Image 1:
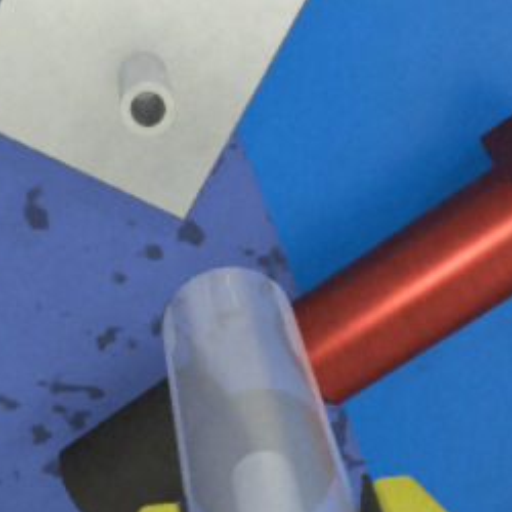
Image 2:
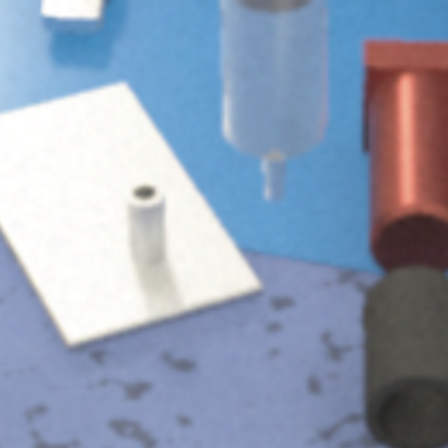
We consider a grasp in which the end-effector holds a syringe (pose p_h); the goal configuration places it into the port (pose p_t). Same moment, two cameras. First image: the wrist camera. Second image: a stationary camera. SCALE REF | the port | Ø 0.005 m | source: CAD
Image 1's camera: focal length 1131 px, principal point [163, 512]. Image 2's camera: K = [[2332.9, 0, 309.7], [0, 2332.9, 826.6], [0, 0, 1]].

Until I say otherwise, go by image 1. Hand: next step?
Shift the syringe 5 mm left and 25 mm toward the camera. Then guide it straight in.
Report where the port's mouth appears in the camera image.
[148, 109]
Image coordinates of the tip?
[216, 279]
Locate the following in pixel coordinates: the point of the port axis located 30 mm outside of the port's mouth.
[162, 193]
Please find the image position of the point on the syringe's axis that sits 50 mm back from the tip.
[261, 474]
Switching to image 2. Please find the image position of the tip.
[274, 196]
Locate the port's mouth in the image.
[144, 192]
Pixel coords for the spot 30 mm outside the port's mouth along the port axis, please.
[136, 56]
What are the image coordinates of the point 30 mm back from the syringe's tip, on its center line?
[274, 57]
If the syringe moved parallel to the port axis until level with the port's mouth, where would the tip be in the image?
[275, 216]
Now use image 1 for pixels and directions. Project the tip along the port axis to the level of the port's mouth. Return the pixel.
[213, 265]
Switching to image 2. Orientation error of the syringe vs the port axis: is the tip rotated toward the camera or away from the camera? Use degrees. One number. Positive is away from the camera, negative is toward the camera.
0
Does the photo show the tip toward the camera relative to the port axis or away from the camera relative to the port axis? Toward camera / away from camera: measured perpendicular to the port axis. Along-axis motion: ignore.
toward
